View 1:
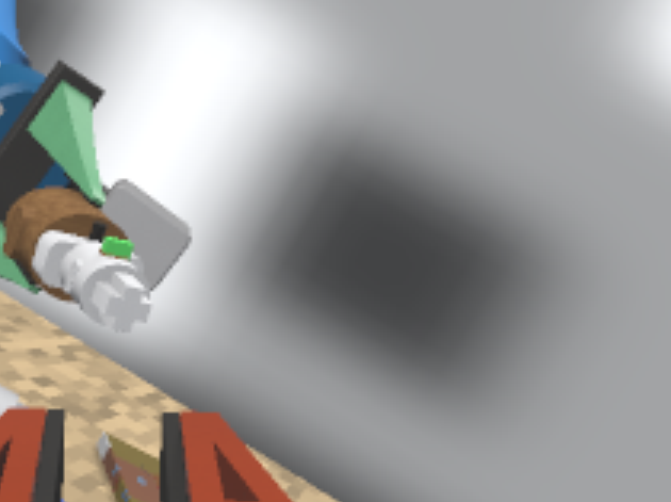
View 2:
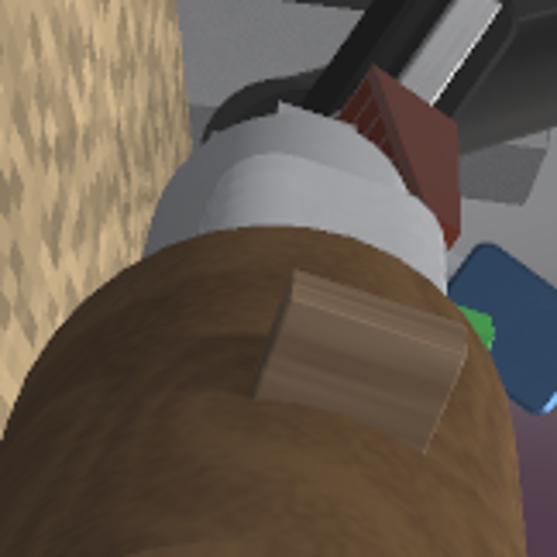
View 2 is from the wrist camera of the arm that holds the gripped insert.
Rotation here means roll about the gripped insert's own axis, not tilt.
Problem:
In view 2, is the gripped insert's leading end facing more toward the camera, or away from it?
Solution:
Away
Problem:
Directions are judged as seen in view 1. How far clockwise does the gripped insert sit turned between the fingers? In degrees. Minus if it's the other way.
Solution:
-17.5
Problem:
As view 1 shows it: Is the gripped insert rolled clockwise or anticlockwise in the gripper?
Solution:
Anticlockwise
